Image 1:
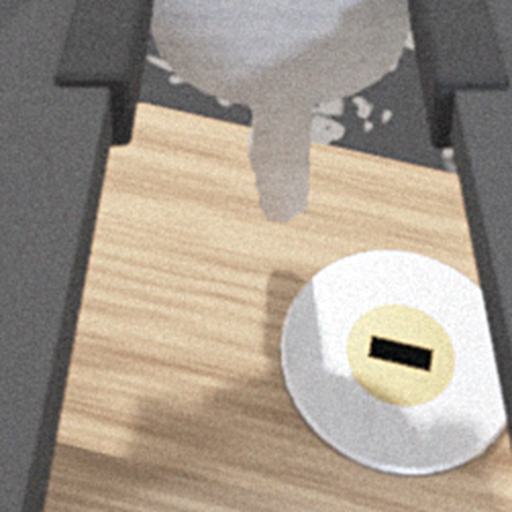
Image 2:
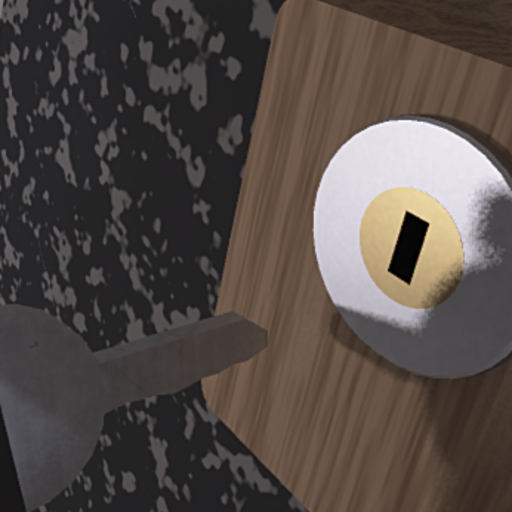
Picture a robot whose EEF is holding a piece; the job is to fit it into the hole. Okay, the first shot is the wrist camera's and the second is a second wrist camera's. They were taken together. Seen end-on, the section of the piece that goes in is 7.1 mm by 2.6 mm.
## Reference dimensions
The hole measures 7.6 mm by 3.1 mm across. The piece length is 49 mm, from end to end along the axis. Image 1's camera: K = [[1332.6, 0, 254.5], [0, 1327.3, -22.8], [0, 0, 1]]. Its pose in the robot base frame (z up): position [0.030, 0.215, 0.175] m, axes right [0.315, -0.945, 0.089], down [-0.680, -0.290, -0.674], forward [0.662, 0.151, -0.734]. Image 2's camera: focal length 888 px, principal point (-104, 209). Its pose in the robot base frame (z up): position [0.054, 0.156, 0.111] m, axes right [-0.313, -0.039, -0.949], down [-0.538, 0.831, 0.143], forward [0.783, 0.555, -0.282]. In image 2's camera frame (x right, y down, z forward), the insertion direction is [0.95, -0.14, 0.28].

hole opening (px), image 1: (400, 353)
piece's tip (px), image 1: (277, 212)
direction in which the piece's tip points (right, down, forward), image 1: [0.00, 0.69, 0.72]
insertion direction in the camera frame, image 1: [-0.09, 0.67, 0.73]
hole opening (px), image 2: (408, 247)
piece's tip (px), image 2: (260, 334)
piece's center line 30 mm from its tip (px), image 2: (42, 401)
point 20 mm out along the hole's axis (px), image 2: (251, 279)
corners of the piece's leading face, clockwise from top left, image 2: (253, 322), (267, 330), (267, 346), (253, 337)
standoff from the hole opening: 5.9 mm
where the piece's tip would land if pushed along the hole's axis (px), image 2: (299, 325)
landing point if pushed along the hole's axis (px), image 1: (272, 238)
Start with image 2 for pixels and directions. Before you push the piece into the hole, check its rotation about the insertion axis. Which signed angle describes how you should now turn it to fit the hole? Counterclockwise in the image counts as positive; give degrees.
-11°
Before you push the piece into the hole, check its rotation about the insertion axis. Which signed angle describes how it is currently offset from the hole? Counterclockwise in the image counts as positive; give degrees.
+11°
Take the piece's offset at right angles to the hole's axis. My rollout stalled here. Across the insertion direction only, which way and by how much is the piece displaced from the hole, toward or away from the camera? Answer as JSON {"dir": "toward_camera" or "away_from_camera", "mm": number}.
{"dir": "away_from_camera", "mm": 20.0}
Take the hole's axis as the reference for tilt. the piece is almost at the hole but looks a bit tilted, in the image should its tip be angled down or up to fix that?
its tip should be angled down.
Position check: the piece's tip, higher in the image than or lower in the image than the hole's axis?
lower
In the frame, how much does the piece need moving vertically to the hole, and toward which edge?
6.1 mm, toward the top edge
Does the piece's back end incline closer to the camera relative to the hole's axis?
no
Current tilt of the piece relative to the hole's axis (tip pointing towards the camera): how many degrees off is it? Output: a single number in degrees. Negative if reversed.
3
